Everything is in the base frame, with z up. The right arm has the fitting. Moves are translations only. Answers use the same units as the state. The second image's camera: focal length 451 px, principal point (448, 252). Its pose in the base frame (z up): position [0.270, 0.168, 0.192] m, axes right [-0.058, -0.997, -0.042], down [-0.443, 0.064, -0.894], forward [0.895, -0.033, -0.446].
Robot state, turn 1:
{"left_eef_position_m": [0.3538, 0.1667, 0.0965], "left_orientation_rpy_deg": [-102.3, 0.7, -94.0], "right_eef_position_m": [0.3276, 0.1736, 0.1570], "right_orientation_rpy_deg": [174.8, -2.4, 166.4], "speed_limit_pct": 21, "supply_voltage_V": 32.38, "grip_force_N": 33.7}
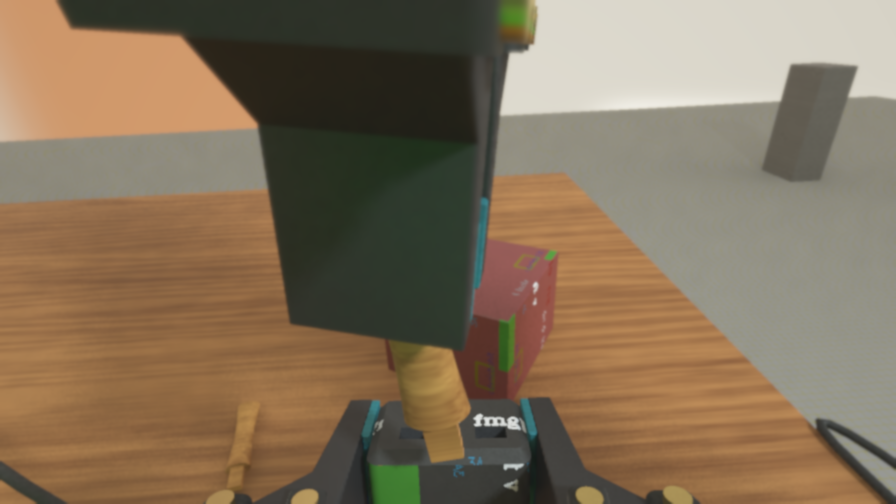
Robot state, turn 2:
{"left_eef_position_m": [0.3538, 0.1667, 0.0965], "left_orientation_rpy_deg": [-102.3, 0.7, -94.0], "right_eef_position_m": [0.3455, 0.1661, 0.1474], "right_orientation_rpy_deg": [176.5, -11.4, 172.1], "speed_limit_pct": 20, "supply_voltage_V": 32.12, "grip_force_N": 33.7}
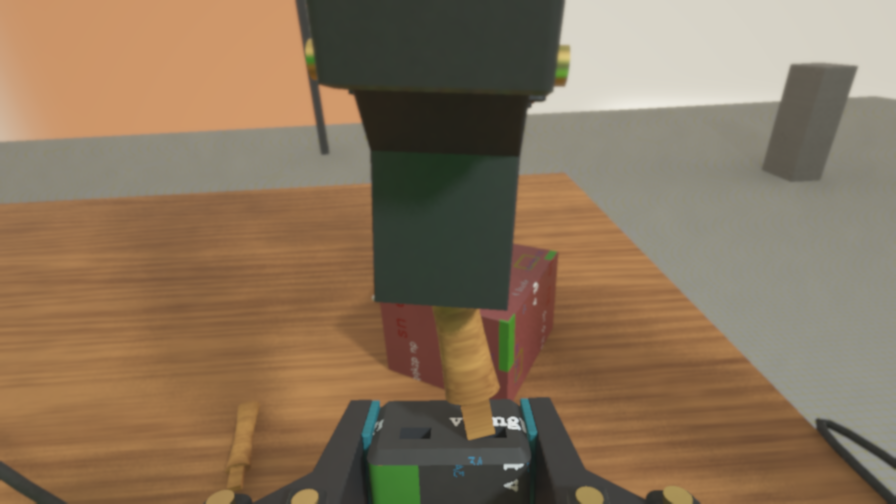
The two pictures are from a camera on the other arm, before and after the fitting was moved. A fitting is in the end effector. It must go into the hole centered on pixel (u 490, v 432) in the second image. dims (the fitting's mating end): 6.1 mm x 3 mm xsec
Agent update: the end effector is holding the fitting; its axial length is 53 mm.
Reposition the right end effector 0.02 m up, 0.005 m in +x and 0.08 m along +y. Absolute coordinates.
[0.3505, 0.2461, 0.1674]
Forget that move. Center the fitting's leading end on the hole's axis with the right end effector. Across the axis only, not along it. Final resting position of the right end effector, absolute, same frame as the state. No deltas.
[0.3462, 0.1637, 0.1472]
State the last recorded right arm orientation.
[176.5, -11.4, 172.1]
